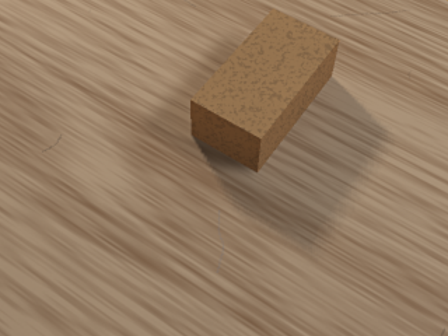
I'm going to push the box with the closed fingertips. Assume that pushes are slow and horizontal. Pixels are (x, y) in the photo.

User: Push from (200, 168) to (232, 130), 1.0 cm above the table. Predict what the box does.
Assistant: It slides along with almost no turn.
